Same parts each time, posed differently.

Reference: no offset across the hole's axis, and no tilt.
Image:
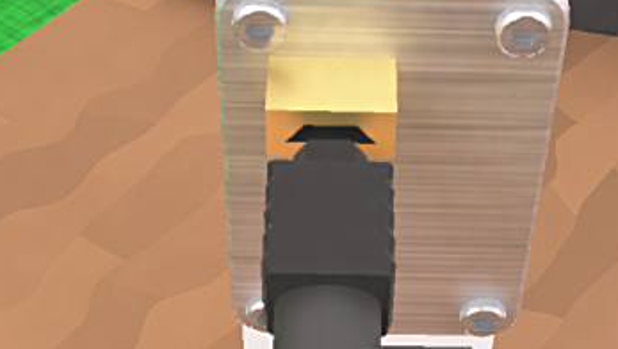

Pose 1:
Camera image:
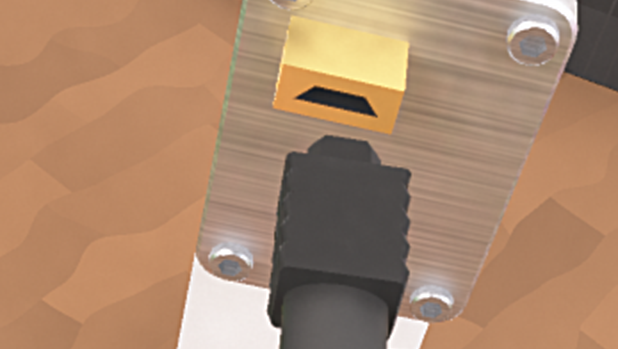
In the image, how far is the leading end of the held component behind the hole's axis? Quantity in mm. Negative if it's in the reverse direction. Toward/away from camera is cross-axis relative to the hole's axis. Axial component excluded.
-3.4
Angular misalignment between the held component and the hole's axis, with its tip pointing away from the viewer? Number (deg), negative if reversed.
-1
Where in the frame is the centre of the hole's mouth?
(338, 99)
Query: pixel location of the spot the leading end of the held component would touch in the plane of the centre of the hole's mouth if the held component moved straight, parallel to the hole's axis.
(353, 79)

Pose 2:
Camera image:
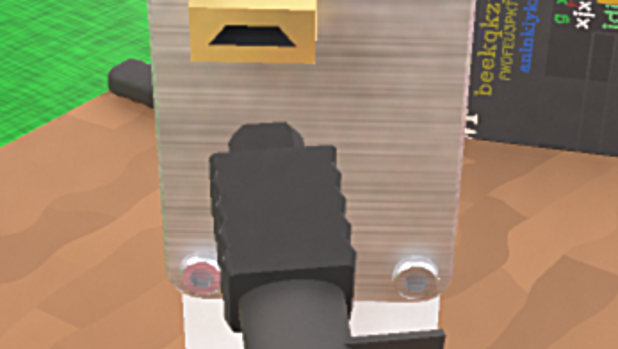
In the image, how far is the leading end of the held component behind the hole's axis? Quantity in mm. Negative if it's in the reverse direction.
3.9
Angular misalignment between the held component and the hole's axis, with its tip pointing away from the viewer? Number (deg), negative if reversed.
-14
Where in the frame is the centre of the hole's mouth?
(252, 35)
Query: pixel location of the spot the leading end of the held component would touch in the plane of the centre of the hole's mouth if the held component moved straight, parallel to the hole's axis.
(269, 68)

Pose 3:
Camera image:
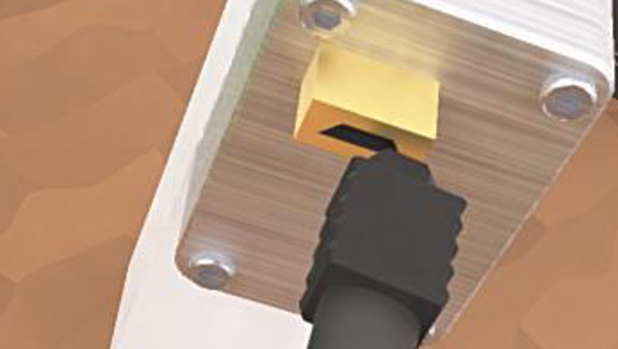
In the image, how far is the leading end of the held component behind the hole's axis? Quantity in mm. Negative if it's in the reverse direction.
1.3
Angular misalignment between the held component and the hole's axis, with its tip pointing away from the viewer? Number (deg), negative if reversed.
5
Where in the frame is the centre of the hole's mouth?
(364, 139)
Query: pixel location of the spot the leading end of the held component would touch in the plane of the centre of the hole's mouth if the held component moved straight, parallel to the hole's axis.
(407, 151)

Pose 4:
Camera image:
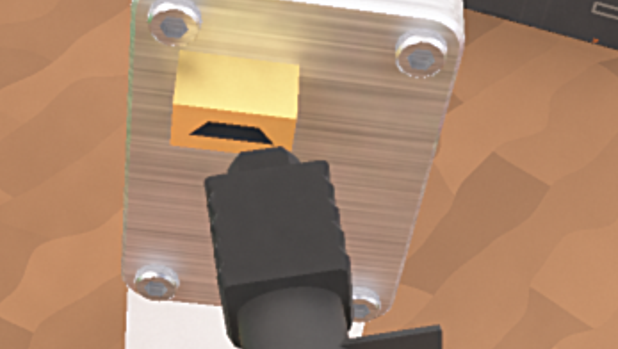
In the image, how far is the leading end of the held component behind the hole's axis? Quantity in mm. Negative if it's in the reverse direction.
-6.5
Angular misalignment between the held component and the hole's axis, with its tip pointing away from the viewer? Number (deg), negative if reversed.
5
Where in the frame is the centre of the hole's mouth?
(232, 132)
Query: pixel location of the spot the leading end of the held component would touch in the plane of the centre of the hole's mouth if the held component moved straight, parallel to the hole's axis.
(265, 95)

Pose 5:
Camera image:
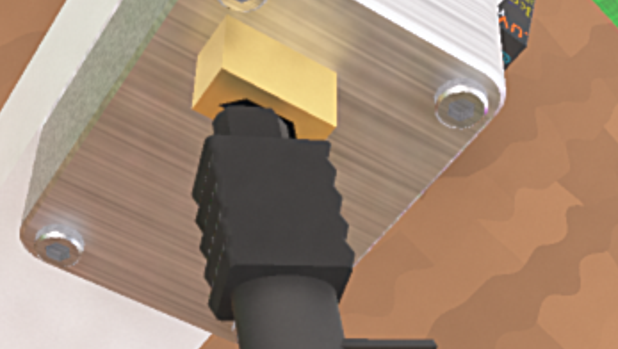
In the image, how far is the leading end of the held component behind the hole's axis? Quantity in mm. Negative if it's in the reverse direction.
-2.3
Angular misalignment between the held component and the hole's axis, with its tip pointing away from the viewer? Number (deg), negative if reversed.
-7
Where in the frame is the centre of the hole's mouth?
(264, 118)
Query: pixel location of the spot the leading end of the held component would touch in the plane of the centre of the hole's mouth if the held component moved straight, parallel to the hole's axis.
(250, 101)

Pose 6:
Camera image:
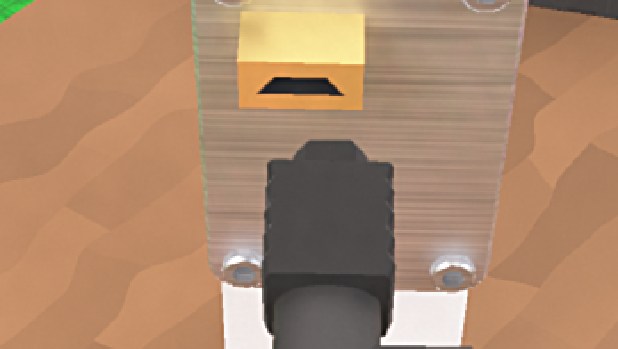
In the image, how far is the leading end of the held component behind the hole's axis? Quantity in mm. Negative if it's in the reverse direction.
-0.3
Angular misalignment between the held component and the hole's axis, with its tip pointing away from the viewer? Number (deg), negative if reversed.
0
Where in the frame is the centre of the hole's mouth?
(300, 86)
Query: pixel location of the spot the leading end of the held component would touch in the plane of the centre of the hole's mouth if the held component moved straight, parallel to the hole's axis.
(331, 85)

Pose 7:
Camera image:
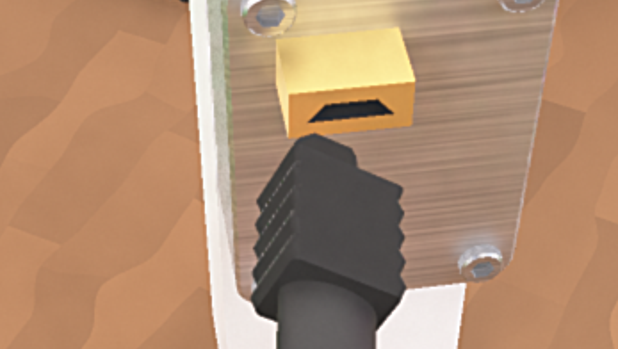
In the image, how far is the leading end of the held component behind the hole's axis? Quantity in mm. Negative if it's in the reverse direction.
-0.8
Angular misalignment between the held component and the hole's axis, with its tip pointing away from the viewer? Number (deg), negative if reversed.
5
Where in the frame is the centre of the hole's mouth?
(351, 110)
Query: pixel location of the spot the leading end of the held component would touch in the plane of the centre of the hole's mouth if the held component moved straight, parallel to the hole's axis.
(322, 112)
